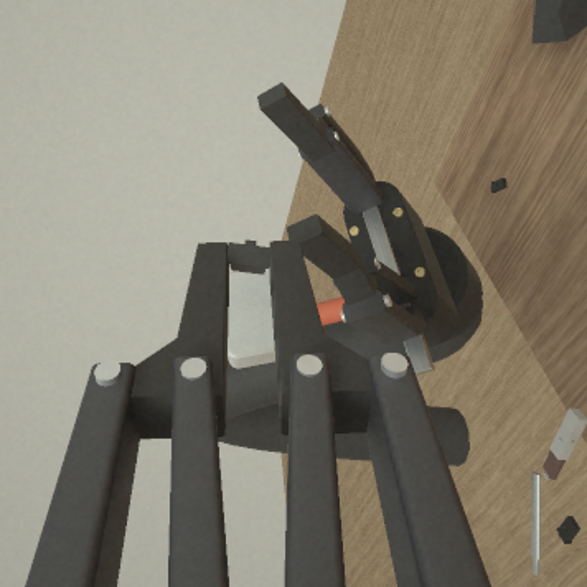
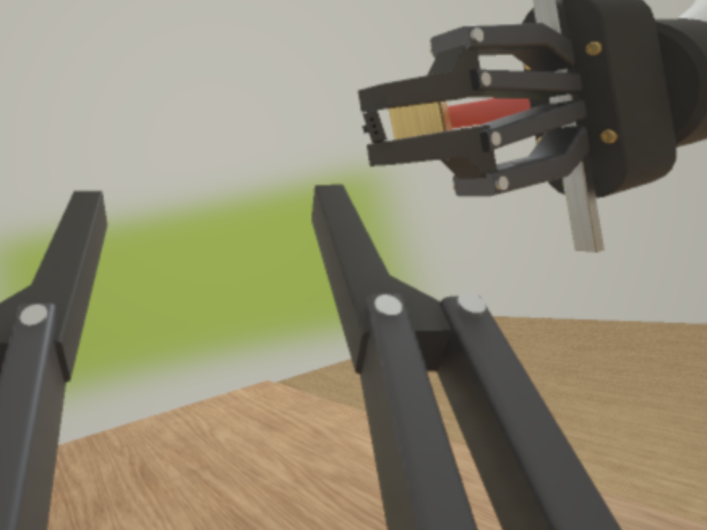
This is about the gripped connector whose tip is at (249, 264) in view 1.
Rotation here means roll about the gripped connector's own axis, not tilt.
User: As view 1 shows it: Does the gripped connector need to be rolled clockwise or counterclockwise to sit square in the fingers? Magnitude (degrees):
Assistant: counterclockwise, 9 degrees
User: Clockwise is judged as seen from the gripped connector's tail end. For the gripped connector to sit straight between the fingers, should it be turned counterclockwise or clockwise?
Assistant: counterclockwise
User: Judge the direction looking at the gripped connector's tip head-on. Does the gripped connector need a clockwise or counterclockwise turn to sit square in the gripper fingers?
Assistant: clockwise
